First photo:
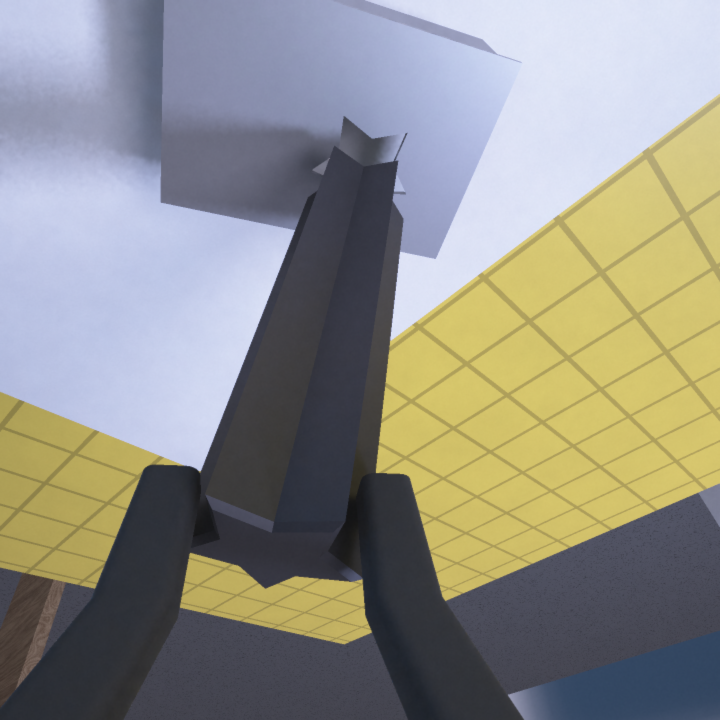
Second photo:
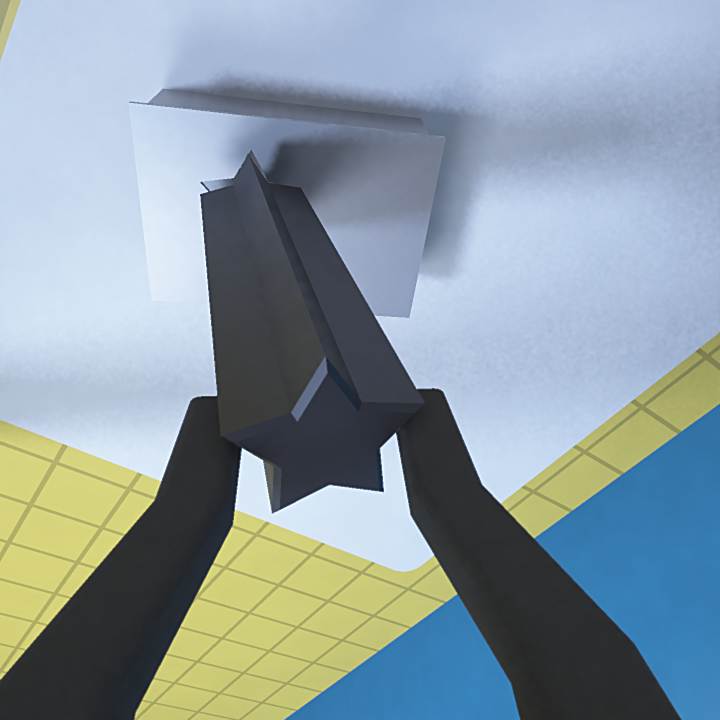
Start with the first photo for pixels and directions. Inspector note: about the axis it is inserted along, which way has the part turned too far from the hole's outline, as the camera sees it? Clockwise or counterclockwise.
counterclockwise
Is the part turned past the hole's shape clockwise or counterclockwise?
counterclockwise
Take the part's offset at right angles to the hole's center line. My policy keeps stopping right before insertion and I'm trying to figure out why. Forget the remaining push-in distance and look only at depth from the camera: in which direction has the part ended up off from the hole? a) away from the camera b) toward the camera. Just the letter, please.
a
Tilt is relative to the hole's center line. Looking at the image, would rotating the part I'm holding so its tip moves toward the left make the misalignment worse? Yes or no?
No
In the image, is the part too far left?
Yes
